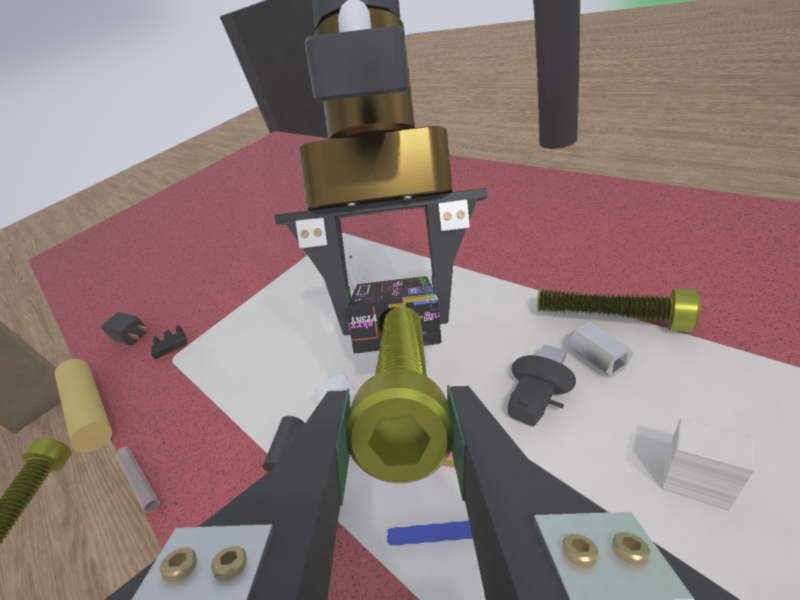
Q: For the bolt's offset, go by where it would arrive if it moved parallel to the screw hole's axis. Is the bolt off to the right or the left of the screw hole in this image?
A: The right

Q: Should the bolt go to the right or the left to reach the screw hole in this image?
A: The left

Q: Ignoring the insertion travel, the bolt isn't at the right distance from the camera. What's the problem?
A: It's too close to the camera.

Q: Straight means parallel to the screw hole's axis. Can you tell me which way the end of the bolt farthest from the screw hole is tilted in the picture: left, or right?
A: Left

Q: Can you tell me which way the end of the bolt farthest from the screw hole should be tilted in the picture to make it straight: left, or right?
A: Right
